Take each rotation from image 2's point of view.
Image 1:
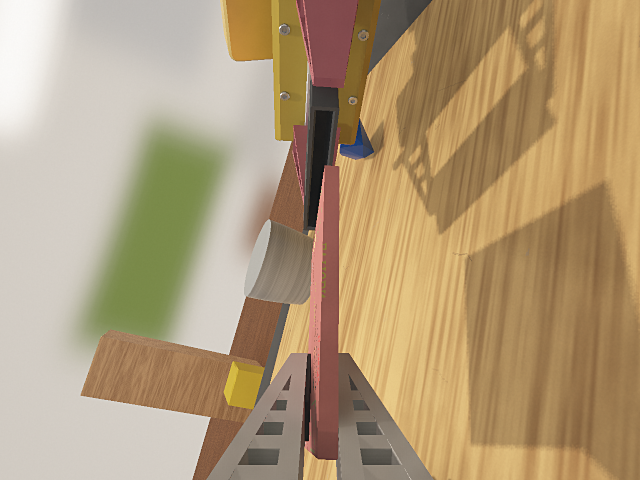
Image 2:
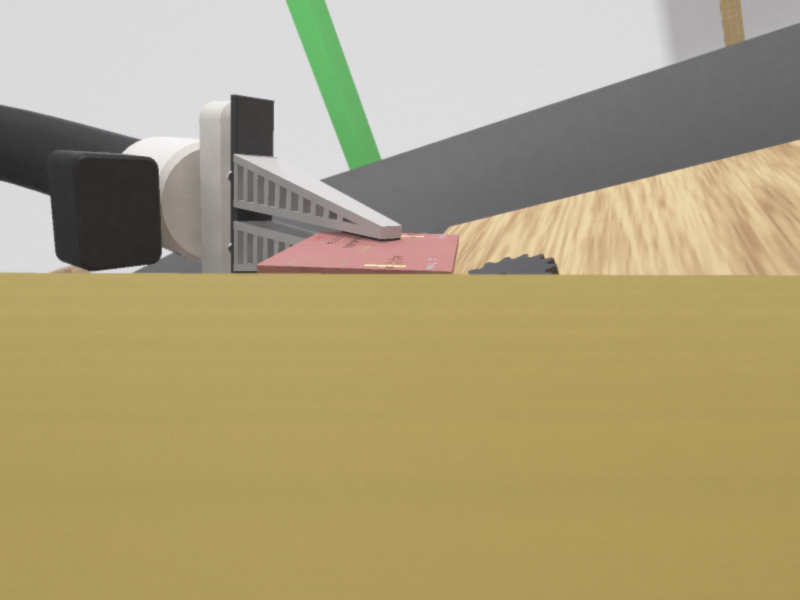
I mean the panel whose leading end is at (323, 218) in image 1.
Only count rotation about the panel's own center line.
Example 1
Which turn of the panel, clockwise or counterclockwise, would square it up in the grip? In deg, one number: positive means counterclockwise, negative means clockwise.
-4.4
